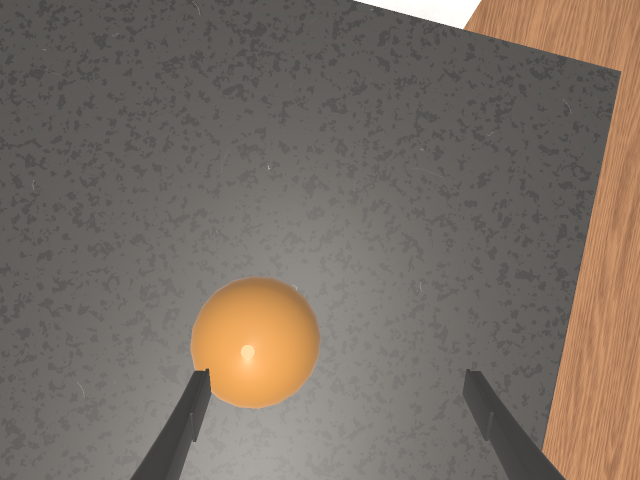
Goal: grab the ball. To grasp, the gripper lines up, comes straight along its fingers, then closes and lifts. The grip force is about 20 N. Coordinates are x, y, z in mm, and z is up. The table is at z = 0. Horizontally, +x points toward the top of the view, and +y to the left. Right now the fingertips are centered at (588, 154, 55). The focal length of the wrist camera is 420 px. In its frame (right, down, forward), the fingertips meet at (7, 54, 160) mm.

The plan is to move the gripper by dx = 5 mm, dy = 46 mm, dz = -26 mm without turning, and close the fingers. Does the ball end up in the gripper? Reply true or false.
true

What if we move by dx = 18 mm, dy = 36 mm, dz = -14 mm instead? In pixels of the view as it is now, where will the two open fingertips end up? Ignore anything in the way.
(131, 328) and (364, 329)

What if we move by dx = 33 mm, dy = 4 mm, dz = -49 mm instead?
(227, 289) and (419, 290)
